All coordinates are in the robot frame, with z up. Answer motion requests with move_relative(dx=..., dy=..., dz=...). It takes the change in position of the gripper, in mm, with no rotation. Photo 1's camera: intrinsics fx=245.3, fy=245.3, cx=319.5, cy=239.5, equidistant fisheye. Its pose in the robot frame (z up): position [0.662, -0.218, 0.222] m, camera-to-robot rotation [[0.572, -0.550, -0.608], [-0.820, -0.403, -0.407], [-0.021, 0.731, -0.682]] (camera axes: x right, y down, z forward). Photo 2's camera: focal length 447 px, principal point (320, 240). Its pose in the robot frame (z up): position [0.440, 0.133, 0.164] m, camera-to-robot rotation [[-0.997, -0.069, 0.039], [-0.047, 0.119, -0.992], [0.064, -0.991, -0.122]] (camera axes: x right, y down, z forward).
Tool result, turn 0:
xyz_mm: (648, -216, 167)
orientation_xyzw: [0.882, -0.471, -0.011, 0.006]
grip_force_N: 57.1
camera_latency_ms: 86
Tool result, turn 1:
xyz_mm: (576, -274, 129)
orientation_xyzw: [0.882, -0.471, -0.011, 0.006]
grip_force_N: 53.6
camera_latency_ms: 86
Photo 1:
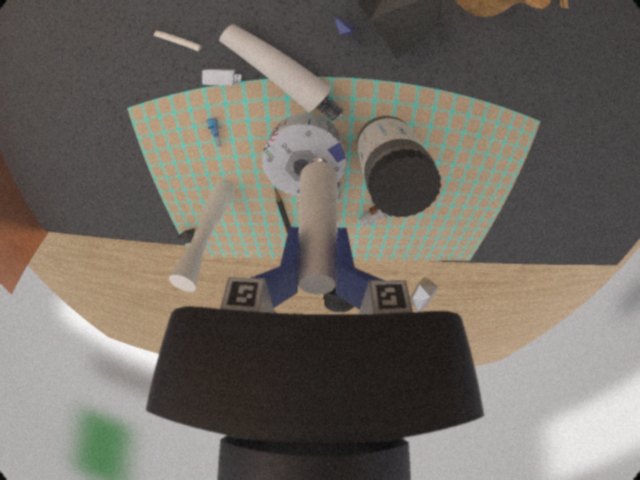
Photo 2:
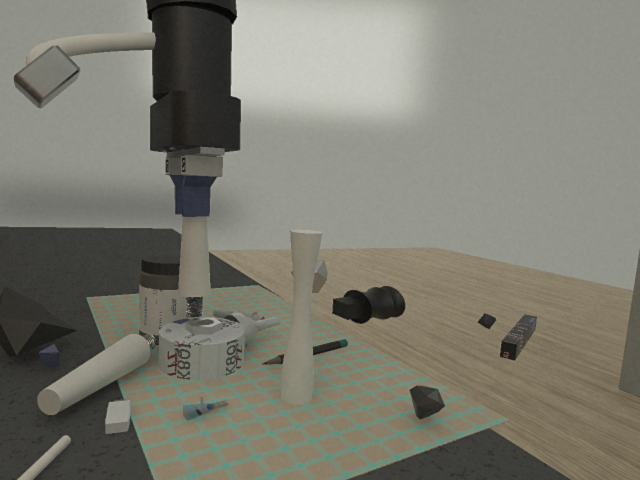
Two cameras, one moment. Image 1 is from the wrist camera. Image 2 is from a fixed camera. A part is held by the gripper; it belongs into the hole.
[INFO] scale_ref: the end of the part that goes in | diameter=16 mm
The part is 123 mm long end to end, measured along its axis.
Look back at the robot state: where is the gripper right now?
(576, -274, 129)
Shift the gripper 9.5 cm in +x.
move_relative(dx=95, dy=0, dz=0)
